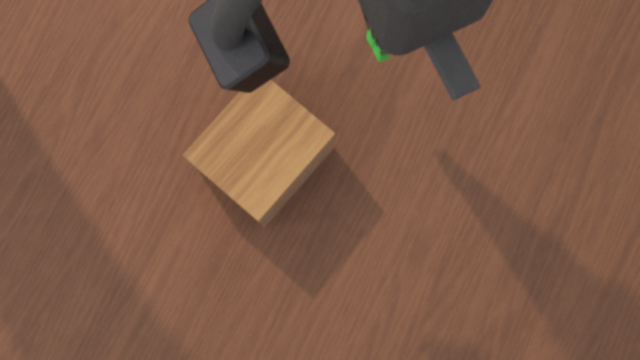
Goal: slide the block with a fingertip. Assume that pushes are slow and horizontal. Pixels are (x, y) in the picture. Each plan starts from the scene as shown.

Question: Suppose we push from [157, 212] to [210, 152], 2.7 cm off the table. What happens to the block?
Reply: It slides, and turns clockwise by about 15° (seen from above).

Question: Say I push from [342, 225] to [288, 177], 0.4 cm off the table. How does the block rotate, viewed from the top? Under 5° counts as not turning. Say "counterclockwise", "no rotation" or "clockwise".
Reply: no rotation

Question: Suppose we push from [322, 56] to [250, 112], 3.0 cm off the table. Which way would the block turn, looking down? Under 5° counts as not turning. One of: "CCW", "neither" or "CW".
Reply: CCW
